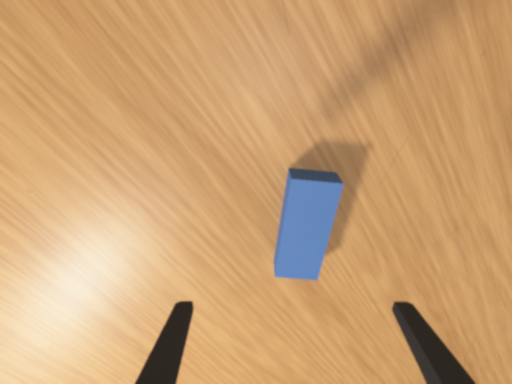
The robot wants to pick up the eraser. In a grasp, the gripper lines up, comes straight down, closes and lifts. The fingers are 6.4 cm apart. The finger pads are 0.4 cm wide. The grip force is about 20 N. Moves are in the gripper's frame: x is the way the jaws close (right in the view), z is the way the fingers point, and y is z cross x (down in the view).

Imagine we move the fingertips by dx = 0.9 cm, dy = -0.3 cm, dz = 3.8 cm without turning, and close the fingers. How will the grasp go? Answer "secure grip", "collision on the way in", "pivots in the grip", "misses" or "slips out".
secure grip

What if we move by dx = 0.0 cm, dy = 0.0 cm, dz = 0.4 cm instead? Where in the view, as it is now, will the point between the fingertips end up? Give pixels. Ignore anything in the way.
(291, 296)

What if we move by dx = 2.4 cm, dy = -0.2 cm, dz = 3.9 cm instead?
(337, 228)

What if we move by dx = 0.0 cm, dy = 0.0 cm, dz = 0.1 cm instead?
(292, 303)
